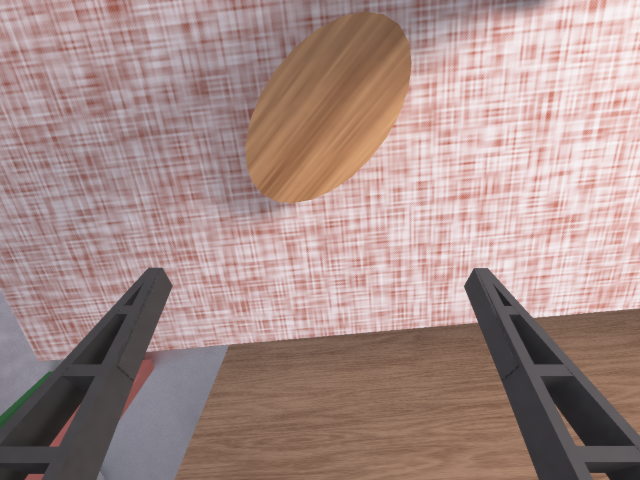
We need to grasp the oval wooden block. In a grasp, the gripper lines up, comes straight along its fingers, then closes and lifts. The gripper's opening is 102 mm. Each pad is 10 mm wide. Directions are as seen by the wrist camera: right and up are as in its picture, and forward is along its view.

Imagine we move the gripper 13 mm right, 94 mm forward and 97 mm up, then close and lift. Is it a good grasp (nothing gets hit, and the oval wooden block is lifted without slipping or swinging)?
No.

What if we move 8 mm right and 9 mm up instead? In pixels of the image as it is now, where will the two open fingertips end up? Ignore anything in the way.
(192, 250) and (492, 251)

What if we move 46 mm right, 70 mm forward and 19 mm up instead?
(310, 228) and (490, 229)

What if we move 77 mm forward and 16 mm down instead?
(232, 289) and (406, 289)

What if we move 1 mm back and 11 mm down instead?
(166, 310) and (468, 310)
